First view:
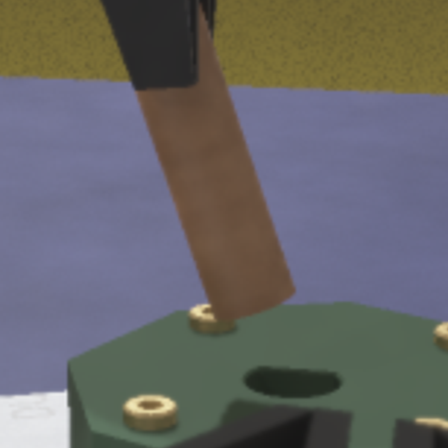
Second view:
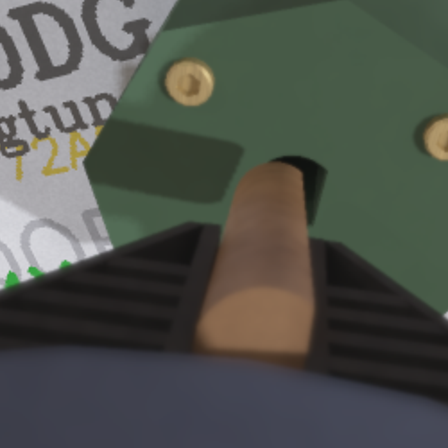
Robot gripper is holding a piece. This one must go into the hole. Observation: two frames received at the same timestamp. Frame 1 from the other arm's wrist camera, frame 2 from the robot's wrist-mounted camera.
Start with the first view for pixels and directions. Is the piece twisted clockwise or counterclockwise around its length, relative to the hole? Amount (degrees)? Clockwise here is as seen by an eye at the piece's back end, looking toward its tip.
Counterclockwise, 4°
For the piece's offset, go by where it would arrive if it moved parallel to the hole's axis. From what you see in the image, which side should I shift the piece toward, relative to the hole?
The right
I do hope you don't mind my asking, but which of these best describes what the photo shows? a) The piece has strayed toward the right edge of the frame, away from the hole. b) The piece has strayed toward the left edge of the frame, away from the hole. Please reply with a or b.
b
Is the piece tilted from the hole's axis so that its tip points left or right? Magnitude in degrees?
Right, 19°
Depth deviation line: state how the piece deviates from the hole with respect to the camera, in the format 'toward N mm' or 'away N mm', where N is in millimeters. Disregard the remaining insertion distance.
toward 2 mm
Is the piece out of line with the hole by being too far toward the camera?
Yes
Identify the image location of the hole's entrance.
(292, 379)
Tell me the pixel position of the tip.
(254, 303)
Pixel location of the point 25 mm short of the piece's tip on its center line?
(190, 115)
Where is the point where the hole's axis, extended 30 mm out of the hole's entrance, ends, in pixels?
(297, 153)
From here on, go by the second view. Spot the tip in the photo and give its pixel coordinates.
(274, 201)
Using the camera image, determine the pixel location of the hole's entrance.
(292, 193)
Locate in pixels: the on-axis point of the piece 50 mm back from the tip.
(265, 334)
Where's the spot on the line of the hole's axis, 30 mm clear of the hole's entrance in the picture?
(272, 320)
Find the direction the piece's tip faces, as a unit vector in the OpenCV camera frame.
[0.06, -0.25, 0.96]
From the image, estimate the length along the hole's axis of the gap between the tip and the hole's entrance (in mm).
11 mm
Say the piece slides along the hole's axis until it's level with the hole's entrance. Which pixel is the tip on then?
(281, 163)
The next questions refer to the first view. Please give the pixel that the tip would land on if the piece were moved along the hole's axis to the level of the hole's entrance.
(253, 384)
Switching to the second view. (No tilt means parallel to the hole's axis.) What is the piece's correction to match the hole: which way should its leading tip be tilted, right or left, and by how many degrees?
Right, 2 degrees
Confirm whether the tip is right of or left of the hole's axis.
Left
